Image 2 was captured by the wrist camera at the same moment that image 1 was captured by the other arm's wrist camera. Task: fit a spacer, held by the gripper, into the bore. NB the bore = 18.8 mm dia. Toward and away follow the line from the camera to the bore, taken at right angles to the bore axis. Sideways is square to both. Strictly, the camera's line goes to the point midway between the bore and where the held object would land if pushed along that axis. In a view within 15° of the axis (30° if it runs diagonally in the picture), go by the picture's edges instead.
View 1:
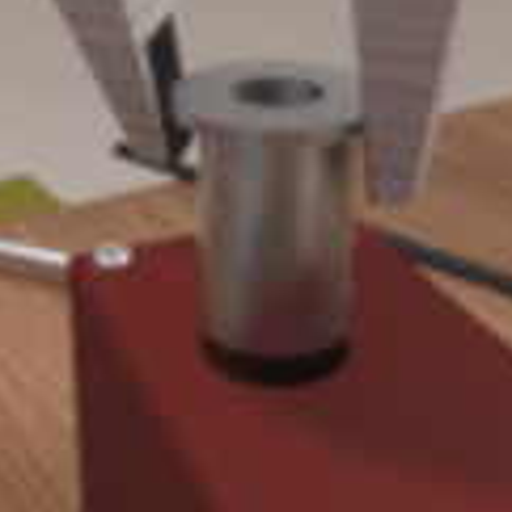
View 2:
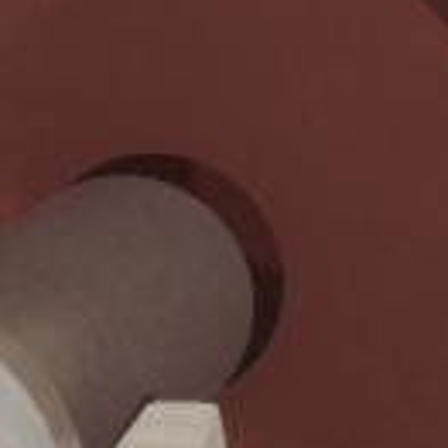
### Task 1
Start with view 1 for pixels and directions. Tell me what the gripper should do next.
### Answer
It's lined up and straight, so guide it straight in.

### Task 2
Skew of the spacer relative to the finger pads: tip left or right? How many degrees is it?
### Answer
0 degrees

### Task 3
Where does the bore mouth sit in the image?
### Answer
(274,344)

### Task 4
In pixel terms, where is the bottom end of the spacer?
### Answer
(274,315)

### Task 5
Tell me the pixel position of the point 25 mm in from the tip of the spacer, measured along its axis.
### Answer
(277,127)

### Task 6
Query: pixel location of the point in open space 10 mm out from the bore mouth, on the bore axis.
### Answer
(275,274)

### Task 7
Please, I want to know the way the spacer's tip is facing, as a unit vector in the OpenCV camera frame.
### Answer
[0.01, 0.94, 0.35]

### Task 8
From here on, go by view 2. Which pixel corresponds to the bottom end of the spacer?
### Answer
(126,301)

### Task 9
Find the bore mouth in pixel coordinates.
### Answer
(156,279)

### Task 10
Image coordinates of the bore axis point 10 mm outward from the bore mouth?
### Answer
(82,336)

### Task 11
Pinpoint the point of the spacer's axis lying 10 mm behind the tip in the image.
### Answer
(47,362)

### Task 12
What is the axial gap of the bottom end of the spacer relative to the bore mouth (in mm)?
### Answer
4 mm

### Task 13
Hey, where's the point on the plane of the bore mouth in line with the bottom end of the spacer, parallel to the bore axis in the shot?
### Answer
(156,278)

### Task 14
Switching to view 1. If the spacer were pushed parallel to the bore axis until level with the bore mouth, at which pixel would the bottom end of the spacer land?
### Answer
(274,344)
